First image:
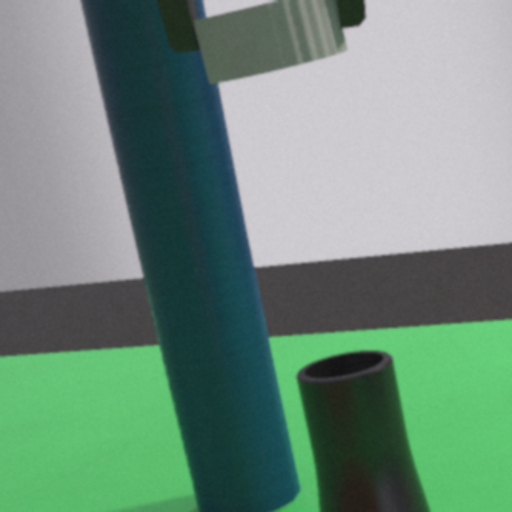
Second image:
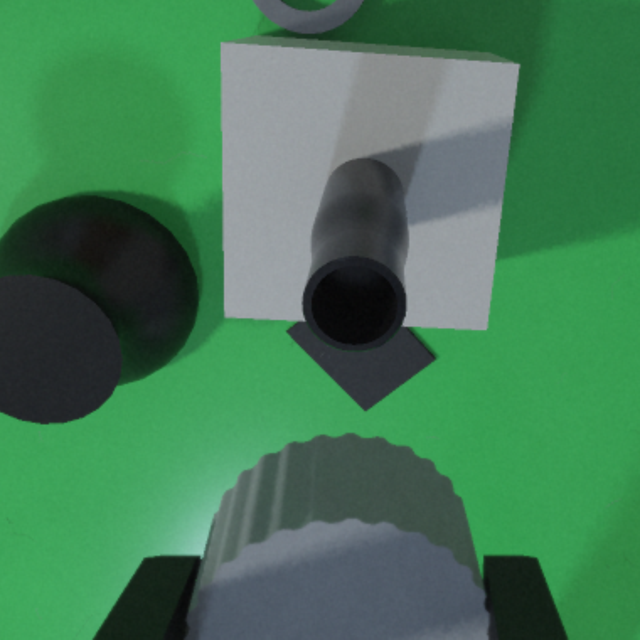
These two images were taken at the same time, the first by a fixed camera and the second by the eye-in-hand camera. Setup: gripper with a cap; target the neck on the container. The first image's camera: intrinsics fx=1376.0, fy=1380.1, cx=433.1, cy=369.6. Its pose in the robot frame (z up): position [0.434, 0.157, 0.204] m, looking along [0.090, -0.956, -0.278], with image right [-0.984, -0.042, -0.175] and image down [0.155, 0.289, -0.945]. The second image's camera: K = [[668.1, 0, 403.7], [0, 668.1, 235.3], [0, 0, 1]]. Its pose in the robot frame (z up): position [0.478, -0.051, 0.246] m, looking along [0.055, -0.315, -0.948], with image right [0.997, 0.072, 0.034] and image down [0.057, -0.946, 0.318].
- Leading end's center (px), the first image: (279, 66)
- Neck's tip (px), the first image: (344, 364)
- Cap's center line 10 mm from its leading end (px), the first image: (265, 12)
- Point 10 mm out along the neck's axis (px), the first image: (334, 316)
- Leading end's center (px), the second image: (341, 543)
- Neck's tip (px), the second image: (354, 306)
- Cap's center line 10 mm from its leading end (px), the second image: (340, 628)
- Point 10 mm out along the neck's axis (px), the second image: (352, 330)
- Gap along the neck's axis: 59 mm
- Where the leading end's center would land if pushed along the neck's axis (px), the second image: (358, 305)
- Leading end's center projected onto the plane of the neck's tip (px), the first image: (340, 366)
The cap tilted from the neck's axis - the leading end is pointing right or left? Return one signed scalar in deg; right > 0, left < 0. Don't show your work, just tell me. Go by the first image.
+3
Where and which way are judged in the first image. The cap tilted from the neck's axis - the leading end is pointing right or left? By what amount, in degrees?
3° right
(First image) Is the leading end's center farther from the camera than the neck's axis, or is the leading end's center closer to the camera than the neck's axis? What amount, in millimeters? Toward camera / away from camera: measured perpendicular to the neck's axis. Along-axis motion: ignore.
0 mm
